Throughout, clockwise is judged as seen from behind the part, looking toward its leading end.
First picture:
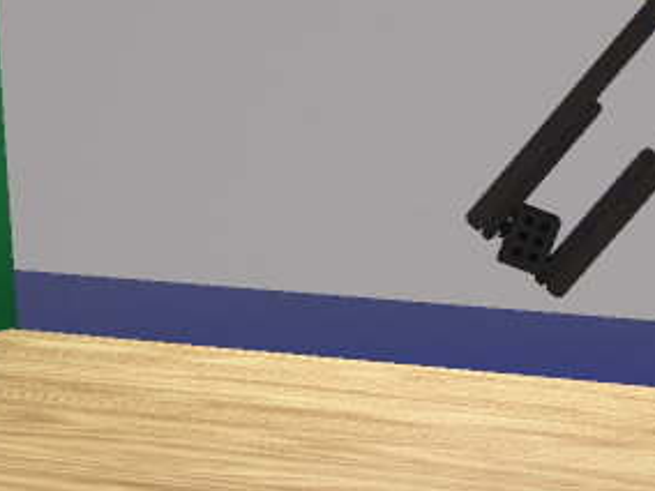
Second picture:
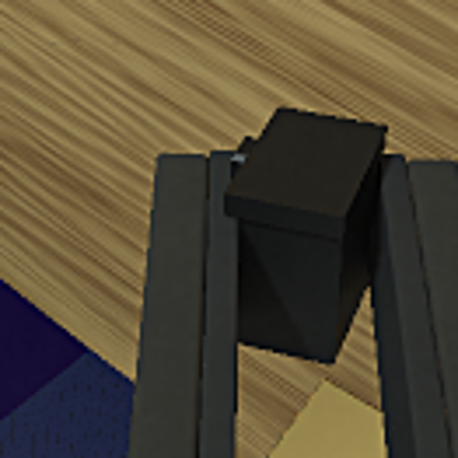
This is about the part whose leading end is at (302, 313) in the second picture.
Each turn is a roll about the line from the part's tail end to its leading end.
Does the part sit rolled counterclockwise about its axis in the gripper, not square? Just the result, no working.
No
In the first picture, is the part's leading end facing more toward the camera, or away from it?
Toward
